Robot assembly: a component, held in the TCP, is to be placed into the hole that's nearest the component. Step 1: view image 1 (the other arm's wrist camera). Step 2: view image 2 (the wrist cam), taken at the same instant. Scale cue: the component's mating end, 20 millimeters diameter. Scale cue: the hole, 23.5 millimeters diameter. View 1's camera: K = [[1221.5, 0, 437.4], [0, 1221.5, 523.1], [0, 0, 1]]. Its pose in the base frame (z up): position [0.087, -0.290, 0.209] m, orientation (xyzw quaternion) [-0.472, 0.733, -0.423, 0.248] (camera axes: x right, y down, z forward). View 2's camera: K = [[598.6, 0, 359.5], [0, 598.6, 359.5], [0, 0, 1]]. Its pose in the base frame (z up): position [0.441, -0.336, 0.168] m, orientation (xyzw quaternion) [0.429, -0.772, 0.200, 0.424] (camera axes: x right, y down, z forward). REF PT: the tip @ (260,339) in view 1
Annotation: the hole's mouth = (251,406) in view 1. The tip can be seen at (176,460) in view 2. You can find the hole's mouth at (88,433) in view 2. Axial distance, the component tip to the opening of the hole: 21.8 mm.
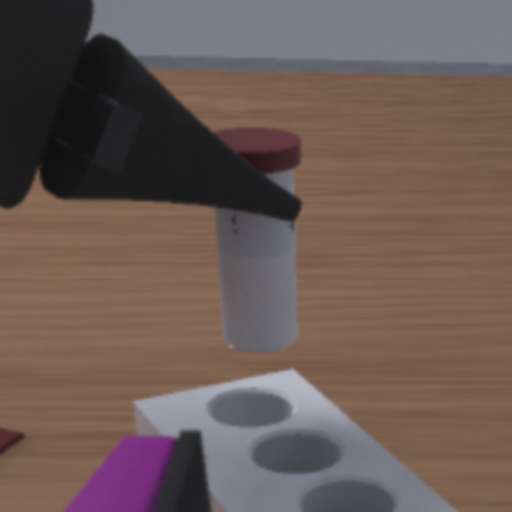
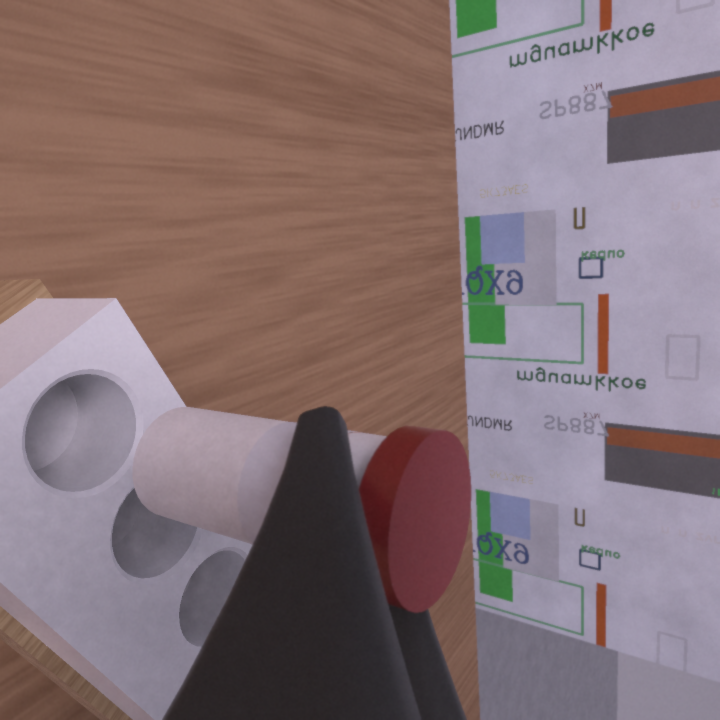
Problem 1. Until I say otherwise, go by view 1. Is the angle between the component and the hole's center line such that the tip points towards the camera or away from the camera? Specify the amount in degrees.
0°

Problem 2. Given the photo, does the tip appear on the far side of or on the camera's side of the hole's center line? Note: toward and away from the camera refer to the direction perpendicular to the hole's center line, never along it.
camera's side

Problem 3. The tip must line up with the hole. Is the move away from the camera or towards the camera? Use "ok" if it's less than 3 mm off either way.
away

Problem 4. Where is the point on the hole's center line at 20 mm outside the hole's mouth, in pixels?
(248,340)

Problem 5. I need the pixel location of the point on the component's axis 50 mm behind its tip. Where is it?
(252,151)

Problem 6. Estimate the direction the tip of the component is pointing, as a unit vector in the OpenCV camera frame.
[-0.04, 0.85, 0.52]

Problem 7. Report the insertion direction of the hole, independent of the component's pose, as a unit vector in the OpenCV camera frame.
[-0.04, 0.85, 0.52]

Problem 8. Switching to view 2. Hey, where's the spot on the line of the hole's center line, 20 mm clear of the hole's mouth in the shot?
(151,447)

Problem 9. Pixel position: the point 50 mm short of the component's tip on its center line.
(415,514)

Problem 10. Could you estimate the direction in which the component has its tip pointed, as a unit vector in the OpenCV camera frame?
[-0.83, -0.06, 0.56]

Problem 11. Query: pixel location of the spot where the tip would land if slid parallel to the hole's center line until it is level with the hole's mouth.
(106,444)

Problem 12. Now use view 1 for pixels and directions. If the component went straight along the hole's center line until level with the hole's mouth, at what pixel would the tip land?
(263,412)

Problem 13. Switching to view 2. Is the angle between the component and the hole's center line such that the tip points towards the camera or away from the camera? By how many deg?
0°
